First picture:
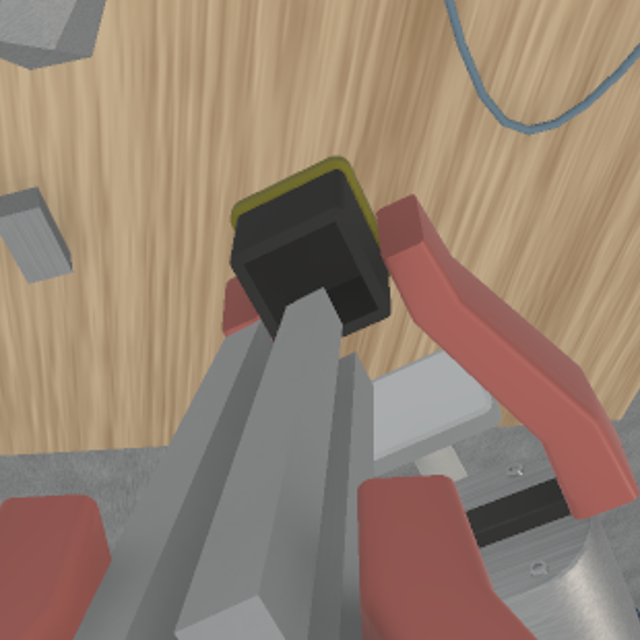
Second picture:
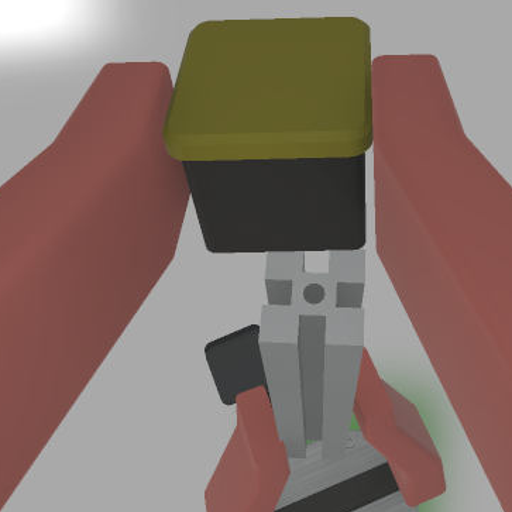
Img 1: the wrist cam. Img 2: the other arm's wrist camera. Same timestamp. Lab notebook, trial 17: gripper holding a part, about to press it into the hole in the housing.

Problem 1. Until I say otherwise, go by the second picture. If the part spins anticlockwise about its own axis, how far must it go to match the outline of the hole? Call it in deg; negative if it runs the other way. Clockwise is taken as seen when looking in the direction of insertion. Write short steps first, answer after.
Across its leading end, its midline runs from [263, 291] to [364, 295]
Matched to the hole, that would run from [263, 292] to [364, 294]
So it's rolled about 1° anticlockwise
So: -1
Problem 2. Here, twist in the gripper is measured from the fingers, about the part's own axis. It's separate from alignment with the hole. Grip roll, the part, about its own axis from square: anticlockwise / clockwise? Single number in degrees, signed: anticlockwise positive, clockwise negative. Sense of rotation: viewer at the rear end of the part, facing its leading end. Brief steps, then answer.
Across its leading end, its midline runs from [263, 291] to [364, 295]
Square in the fingers, that would run from [265, 311] to [360, 276]
So it's rolled about 23° anticlockwise
So: 23
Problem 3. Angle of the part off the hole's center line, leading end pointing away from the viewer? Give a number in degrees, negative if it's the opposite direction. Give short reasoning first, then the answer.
Leading end at [314, 293]
50 mm back along its center line: [314, 366]
If it were straight, that would be at [329, 412]
The difference has a component of 44.9 px away from the viewer
At about 3.73 px/mm, that's 44.9 / 3.73 = 12.0 mm
Its rear end leans asin(12.0 / 50) = 14° that way, so its leading end points toward the viewer
So: -14
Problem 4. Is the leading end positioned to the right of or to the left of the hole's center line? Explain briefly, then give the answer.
Leading end at [314, 293], hole at [290, 191]
Gap along the axis ≈ 30.1 mm
Pushed straight in, it lands at [300, 190]
Its miss has a component of 10.7 px to the right
Scale that way ≈ 5.94 px/mm
Offset = 10.7 / 5.94 = 1.8 mm
So: Right
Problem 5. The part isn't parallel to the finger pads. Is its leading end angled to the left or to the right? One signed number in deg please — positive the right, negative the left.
-1
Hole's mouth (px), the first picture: [312, 287]
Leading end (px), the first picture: [300, 362]
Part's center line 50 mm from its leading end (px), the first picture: [278, 453]
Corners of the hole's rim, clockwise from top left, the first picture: [243, 264], [335, 221], [378, 309], [290, 348]
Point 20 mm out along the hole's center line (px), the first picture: [310, 333]
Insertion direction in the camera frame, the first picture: [-0.03, -0.65, 0.76]
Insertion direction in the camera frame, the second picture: [-0.03, -0.73, -0.69]
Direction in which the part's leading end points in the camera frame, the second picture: [0.05, -0.55, -0.84]
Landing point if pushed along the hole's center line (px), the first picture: [303, 290]
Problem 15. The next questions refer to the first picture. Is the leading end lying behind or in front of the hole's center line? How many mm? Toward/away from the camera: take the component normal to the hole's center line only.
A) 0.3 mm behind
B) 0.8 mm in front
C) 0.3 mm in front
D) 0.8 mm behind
D
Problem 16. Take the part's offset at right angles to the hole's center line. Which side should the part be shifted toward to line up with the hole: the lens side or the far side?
the lens side
